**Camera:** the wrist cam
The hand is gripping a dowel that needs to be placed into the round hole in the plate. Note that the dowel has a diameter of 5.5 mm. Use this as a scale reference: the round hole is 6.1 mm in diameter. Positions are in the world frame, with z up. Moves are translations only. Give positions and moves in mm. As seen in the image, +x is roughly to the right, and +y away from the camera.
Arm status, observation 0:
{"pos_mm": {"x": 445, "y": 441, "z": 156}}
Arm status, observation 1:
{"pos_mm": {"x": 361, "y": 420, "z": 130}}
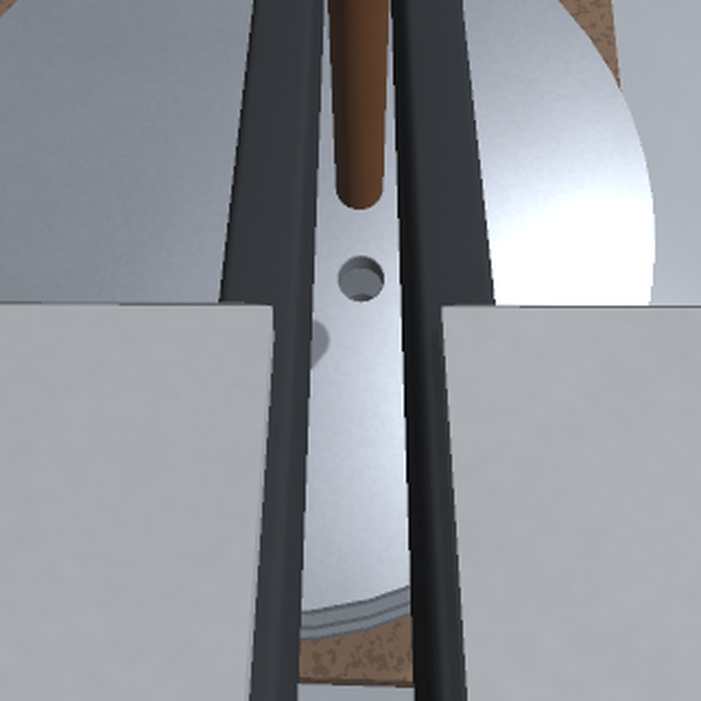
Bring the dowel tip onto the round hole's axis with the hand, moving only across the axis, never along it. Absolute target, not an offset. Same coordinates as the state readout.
{"x": 361, "y": 420, "z": 130}

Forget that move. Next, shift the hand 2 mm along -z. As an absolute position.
{"x": 361, "y": 420, "z": 128}
